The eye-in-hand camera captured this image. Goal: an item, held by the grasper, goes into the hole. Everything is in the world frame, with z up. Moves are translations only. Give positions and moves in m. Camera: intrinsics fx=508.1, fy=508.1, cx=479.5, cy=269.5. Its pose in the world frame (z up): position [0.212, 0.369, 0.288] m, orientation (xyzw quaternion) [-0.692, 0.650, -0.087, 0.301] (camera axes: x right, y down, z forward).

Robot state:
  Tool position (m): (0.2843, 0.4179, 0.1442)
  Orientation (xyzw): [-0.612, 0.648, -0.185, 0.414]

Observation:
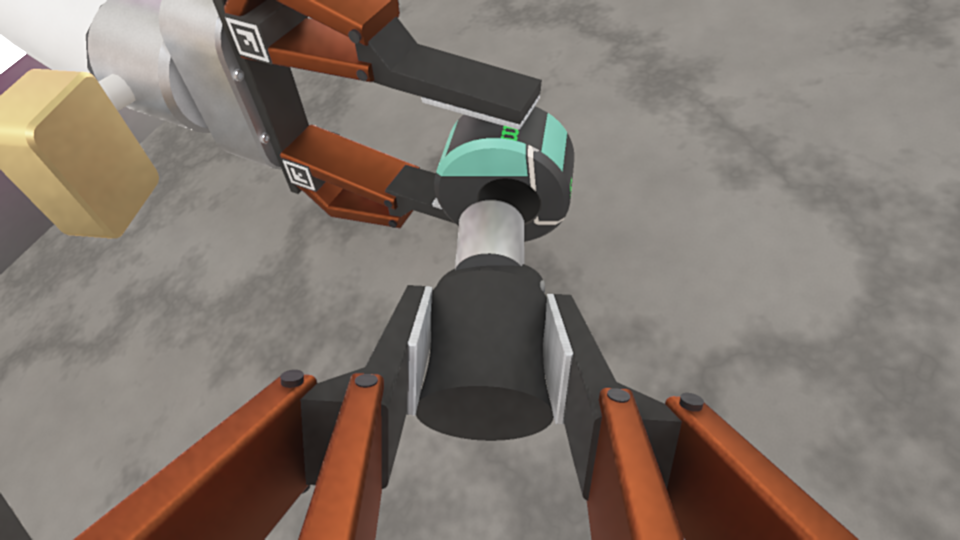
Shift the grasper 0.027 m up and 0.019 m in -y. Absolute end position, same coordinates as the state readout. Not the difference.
(0.2843, 0.3989, 0.1712)
